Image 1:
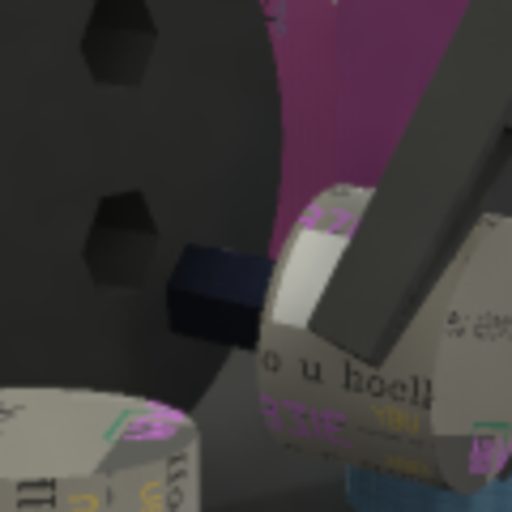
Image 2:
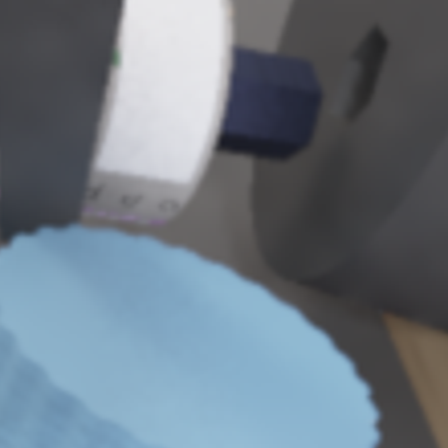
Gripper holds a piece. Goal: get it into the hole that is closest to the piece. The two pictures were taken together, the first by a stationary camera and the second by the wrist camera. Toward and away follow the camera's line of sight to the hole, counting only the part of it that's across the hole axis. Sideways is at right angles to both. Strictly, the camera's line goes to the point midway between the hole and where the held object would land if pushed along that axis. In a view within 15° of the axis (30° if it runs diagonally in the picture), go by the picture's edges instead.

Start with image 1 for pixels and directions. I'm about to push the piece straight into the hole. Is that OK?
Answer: Not yet. Tilt the piece's rear end 2° up in the image and 12° toward the camera, pivoting on its leading end. Roll it 14° counterclockwise, as seen from its rear end. Shift the piece 0.0038 m up in the image and 0.0054 m toward the camera. Then slide it straight in.
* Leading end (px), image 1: [188, 288]
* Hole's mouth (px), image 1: [121, 244]
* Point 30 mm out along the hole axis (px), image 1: [324, 278]
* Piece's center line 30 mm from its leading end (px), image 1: [421, 340]
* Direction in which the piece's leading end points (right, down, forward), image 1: [-0.84, -0.14, 0.53]
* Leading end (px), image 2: [299, 112]
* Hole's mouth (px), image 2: [358, 79]
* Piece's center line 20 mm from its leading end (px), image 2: [153, 86]
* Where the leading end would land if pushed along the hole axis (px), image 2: [346, 130]
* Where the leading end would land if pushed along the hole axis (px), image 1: [145, 281]
